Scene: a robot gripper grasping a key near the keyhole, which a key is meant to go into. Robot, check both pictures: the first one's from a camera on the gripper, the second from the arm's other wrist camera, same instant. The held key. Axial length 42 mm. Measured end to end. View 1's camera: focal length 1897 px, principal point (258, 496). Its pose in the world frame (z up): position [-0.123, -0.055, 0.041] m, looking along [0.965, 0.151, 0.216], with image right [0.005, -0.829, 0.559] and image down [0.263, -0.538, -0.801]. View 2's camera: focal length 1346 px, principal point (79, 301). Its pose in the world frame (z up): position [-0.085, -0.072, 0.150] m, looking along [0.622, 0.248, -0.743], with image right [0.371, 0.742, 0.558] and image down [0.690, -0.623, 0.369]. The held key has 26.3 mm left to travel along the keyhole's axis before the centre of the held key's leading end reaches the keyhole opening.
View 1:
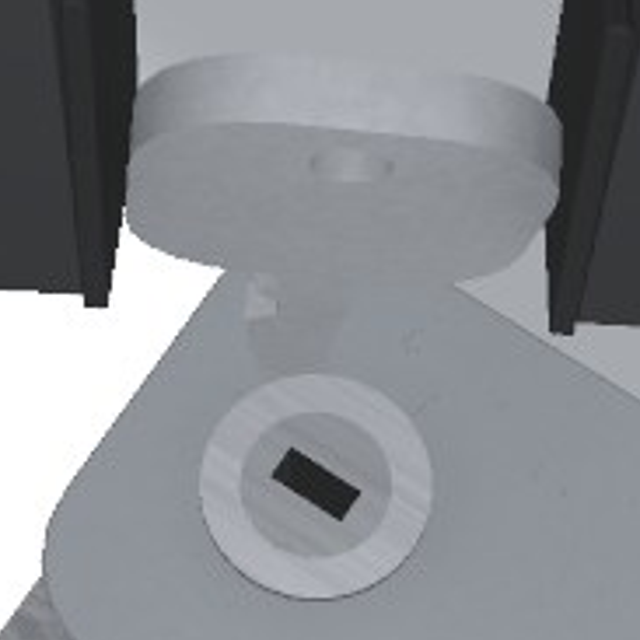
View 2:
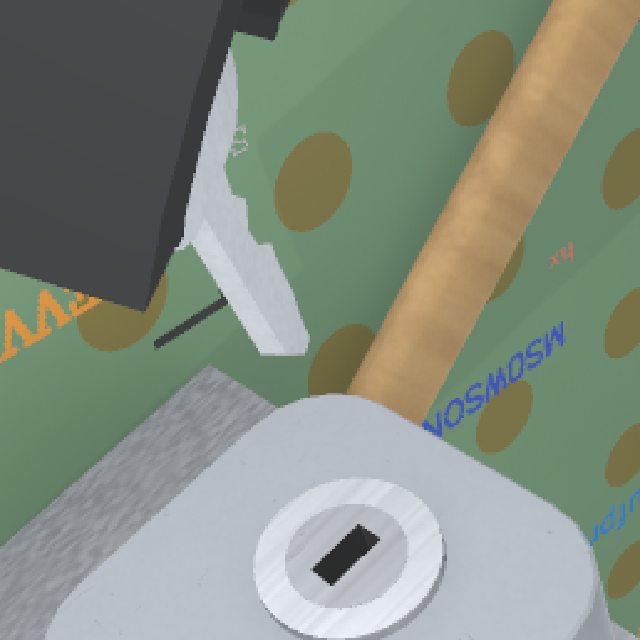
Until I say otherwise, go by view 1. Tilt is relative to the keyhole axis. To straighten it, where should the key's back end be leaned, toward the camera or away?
It should be leaned away from the camera.

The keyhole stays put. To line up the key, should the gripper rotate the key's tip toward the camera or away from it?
Rotate the tip 3° toward the camera.

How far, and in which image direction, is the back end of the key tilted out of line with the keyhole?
6° to the right

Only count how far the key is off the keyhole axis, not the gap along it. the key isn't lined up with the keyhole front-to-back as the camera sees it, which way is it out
back, away from the camera

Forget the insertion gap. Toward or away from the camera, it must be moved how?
Toward the camera

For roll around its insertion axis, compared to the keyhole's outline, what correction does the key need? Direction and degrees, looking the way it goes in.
Clockwise 30°

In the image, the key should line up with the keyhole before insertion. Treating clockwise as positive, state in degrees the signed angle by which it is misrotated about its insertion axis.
-30°

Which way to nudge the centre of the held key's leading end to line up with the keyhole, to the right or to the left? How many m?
right, 0.0035 m

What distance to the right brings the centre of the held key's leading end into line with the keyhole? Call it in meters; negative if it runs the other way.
0.0035

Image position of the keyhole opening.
(315, 484)

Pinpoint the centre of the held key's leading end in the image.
(273, 353)

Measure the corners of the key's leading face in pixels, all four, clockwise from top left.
(261, 335), (288, 338), (286, 371), (258, 369)

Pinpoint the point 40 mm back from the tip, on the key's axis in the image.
(361, 111)

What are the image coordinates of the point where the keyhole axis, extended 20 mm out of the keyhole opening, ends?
(322, 406)

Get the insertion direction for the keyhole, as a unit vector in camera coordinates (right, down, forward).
[0.00, 0.26, 0.96]

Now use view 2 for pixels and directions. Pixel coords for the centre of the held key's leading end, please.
(294, 346)

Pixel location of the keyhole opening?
(345, 554)

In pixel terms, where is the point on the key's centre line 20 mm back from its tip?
(203, 191)

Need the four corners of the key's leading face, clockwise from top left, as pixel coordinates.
(285, 338), (309, 337), (304, 355), (280, 355)

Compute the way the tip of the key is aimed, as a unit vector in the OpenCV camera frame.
[0.45, 0.61, 0.65]

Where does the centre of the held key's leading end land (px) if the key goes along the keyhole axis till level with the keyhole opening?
(368, 526)

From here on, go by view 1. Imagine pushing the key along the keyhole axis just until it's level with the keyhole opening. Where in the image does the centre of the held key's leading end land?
(272, 464)
